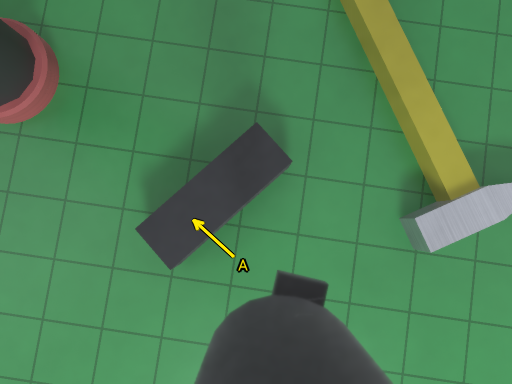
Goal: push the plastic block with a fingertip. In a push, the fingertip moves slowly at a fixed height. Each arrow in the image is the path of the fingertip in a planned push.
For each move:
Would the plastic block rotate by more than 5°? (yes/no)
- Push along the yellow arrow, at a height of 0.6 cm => yes
